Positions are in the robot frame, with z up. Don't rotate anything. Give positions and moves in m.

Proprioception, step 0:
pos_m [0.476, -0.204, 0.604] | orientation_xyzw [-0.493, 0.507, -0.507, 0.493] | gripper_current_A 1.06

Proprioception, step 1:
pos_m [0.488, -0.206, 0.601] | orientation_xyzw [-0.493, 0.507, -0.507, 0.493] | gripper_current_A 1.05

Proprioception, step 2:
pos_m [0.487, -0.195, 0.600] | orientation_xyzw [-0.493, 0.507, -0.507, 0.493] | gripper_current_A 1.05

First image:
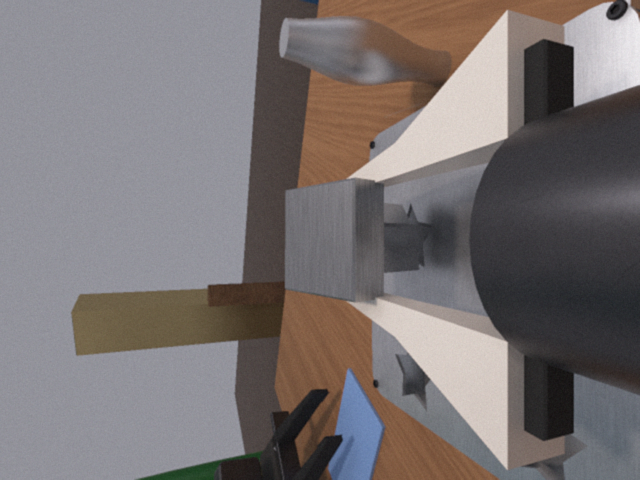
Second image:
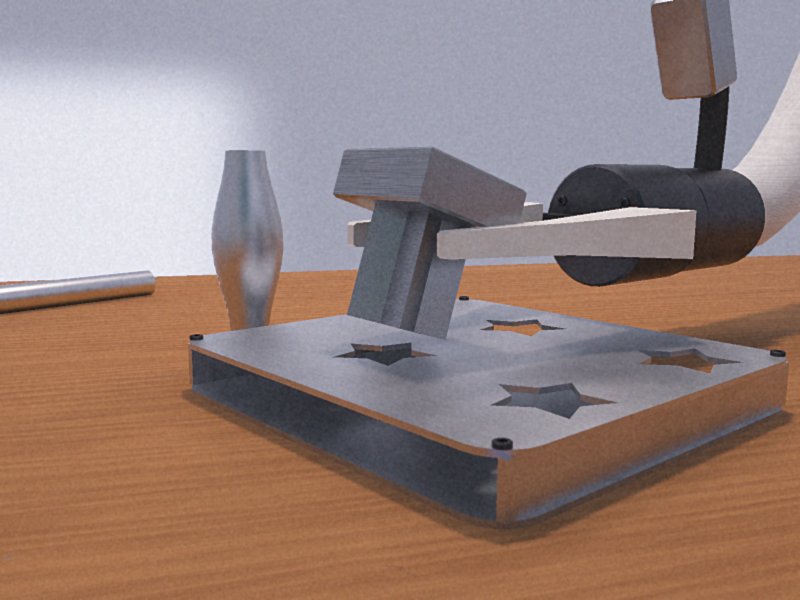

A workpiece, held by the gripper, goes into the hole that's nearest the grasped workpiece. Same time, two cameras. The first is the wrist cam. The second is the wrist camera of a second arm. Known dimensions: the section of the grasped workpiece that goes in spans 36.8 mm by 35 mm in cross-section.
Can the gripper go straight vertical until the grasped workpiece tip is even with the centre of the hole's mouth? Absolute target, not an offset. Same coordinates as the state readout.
[0.487, -0.195, 0.591]
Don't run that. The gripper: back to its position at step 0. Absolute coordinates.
[0.476, -0.204, 0.604]
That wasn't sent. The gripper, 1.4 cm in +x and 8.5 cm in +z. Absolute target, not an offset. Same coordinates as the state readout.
[0.501, -0.195, 0.685]
